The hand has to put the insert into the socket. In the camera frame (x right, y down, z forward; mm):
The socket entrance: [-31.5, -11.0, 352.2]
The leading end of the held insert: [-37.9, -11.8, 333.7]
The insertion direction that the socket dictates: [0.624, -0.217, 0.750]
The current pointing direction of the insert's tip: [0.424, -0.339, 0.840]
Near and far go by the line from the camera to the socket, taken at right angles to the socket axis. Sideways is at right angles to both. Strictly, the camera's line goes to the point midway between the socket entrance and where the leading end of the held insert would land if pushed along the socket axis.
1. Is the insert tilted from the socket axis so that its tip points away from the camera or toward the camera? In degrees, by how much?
Away, 11 deg

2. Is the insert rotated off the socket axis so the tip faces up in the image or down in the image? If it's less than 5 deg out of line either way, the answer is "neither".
Up

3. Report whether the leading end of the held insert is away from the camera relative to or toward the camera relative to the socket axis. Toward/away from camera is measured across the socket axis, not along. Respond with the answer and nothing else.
Toward

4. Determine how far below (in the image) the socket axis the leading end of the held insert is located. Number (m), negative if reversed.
-0.0035
